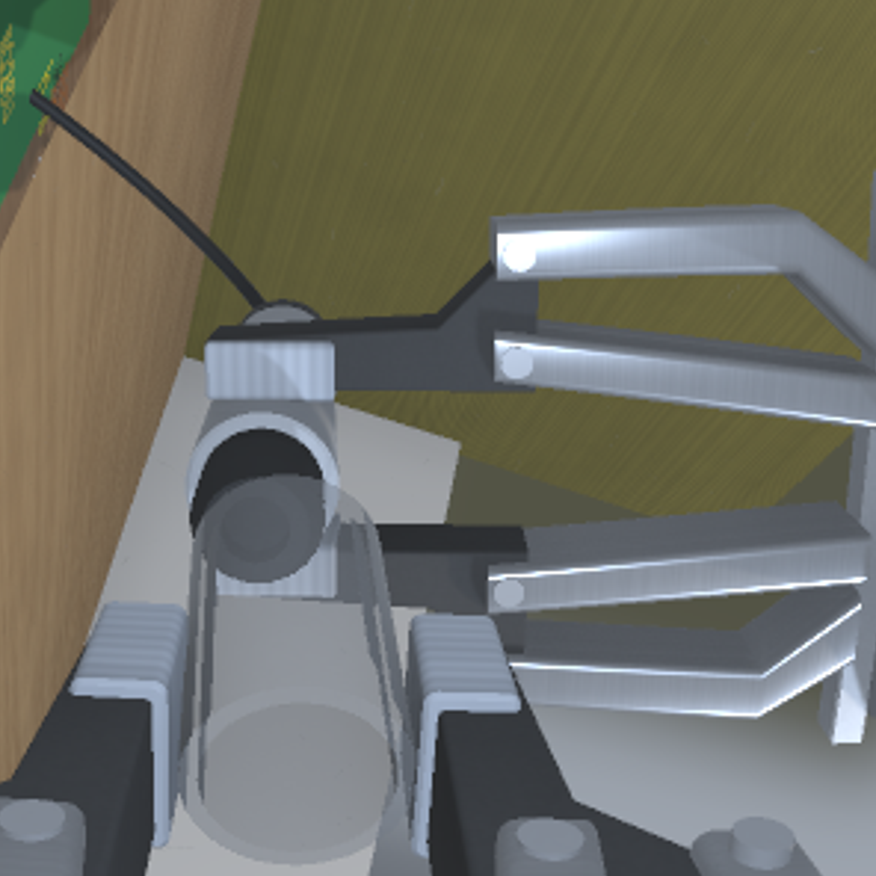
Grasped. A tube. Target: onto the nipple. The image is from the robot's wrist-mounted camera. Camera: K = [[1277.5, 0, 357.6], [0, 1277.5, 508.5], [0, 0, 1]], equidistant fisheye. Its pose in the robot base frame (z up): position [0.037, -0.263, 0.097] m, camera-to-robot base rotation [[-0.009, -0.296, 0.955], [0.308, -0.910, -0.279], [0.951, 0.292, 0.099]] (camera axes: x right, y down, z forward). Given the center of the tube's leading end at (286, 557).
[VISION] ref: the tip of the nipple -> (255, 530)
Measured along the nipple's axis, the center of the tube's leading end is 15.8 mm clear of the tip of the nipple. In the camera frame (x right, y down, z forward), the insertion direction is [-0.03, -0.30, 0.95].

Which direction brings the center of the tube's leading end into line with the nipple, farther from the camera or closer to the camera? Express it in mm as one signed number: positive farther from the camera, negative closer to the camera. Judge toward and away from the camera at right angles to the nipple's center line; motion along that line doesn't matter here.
2.6
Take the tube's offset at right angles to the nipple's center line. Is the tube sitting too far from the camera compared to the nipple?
No
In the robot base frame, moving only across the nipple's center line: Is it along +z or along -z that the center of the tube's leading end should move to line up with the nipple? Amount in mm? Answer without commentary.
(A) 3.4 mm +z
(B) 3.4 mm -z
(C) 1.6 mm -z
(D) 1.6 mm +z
B
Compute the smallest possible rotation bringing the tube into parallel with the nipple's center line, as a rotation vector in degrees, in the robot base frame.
[0, -6, -11]
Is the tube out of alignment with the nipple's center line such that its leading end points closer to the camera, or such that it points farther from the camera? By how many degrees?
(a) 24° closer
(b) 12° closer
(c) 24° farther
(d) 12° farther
b
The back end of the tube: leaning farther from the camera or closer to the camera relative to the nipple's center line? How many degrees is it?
12° farther
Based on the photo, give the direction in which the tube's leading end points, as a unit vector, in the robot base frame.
[0.97, 0.19, -0.13]
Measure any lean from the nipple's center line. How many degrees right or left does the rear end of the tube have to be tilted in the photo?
4° left.
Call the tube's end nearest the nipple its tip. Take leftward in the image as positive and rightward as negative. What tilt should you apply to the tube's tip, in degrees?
-4°
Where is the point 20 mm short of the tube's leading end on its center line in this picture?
(291, 663)
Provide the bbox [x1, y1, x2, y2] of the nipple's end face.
[201, 478, 309, 580]
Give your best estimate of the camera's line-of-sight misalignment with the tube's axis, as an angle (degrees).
32
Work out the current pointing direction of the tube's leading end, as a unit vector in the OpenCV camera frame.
[-0.08, -0.50, 0.86]
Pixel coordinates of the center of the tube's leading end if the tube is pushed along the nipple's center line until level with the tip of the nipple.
(289, 514)
